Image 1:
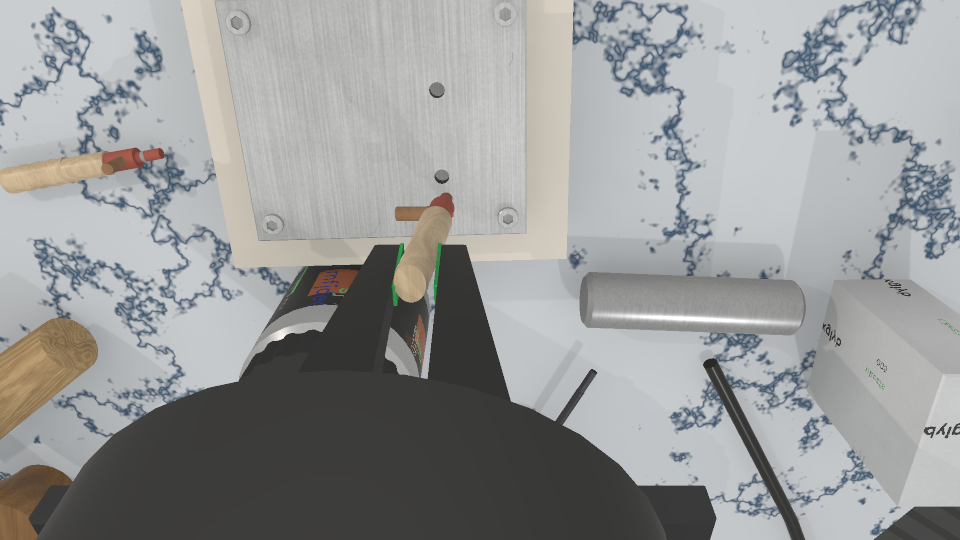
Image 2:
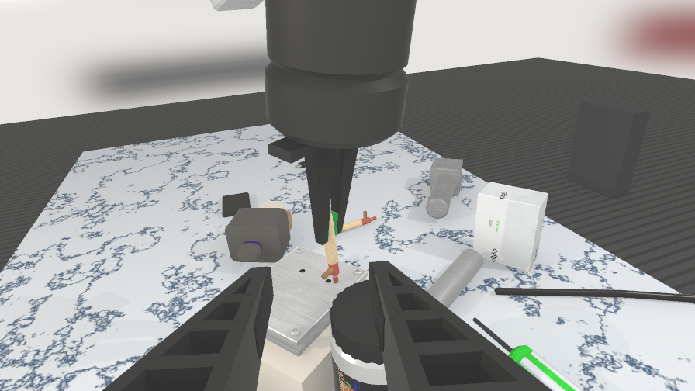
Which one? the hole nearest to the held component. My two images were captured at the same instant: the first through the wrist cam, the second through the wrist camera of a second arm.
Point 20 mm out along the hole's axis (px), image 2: (326, 257)
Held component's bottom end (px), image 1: (446, 198)
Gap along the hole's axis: 1.2 mm
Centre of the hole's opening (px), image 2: (328, 281)
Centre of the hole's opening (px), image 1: (441, 176)
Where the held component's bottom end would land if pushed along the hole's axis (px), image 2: (336, 283)
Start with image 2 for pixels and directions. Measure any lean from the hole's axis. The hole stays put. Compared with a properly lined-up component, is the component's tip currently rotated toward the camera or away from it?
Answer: The tip is rotated 3.7° away from the camera.
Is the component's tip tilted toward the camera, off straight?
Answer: No.
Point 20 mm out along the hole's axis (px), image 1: (437, 198)
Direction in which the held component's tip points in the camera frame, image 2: [0.11, 0.86, 0.50]
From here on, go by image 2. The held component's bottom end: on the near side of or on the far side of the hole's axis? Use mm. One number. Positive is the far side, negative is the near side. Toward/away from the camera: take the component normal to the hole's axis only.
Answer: -3.1
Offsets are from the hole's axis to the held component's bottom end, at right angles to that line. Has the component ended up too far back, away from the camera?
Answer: No
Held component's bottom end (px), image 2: (336, 281)
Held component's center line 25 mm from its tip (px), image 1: (432, 229)
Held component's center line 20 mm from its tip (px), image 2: (332, 259)
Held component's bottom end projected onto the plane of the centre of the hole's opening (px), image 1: (446, 197)
